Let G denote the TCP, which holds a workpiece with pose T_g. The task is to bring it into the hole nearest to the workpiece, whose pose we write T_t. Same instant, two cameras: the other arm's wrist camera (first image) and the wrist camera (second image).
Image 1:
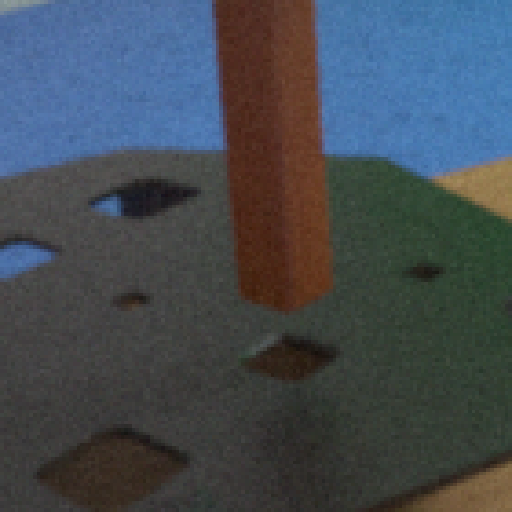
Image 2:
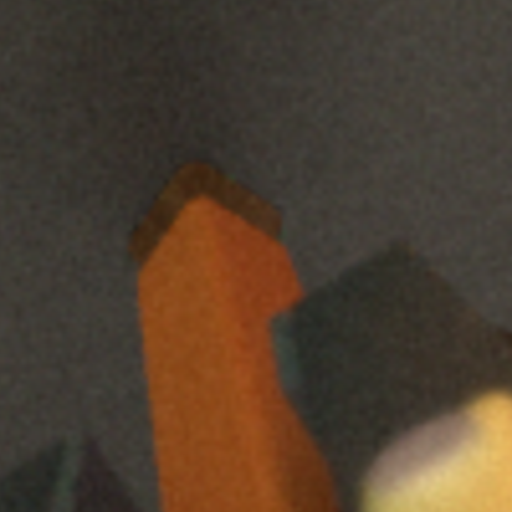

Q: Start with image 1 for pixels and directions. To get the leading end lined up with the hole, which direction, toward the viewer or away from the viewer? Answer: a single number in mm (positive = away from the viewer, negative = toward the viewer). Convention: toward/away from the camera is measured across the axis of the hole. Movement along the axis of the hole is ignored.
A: -0.2

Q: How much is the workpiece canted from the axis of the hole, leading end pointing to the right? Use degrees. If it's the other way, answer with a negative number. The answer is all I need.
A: 0
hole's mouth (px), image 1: [289, 356]
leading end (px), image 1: [285, 291]
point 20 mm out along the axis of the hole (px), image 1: [280, 236]
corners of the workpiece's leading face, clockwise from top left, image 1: [233, 296], [282, 270], [337, 286], [289, 314]
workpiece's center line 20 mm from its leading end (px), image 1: [275, 164]
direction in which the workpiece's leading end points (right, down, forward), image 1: [0.04, 0.90, 0.43]
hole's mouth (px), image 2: [206, 237]
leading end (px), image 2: [212, 270]
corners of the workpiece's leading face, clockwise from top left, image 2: [196, 190], [295, 253], [228, 348], [129, 287]
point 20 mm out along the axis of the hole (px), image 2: [223, 303]
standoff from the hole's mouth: 11.0 mm
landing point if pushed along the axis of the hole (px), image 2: [204, 236]
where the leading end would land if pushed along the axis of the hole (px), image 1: [290, 356]
